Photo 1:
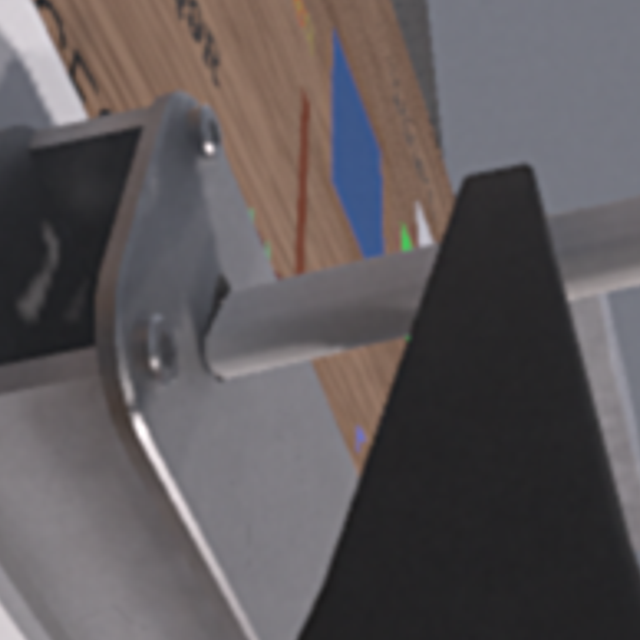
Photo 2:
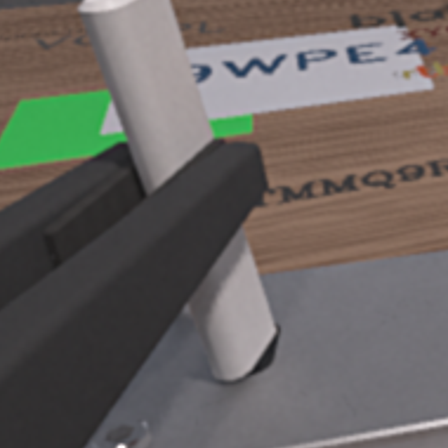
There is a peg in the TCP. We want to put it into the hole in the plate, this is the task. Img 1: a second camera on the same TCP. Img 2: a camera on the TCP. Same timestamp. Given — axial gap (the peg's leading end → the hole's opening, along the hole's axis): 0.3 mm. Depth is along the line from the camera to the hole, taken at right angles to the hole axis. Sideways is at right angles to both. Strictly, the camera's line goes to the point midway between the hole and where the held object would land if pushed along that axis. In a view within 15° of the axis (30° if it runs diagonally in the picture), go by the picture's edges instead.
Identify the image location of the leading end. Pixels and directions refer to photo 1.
(220, 335)
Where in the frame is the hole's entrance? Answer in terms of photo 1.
(221, 326)
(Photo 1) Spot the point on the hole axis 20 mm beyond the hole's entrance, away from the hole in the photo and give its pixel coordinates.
(450, 279)
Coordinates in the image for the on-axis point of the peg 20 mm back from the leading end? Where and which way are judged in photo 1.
(450, 282)
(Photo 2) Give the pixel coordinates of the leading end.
(247, 355)
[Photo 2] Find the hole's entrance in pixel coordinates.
(255, 348)
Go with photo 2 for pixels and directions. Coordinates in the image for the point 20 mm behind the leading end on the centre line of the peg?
(199, 217)
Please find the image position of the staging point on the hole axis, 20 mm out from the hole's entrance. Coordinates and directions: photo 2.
(220, 208)
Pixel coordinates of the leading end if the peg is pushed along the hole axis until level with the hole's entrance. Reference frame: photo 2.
(247, 357)
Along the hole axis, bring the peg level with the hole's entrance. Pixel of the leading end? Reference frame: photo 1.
(216, 335)
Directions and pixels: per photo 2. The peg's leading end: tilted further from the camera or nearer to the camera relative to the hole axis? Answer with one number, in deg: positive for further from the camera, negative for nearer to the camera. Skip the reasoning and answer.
0.4
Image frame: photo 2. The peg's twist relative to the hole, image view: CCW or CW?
CW
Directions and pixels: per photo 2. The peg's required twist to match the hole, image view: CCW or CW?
CCW
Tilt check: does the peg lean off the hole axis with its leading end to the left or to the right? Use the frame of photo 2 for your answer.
right
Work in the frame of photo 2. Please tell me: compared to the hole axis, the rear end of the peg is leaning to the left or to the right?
left
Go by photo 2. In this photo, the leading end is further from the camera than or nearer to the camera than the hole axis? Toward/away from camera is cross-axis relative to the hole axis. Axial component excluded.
nearer
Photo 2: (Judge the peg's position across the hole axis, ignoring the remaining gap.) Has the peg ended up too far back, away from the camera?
No
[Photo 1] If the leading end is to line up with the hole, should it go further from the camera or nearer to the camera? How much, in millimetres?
further, 1.8 mm
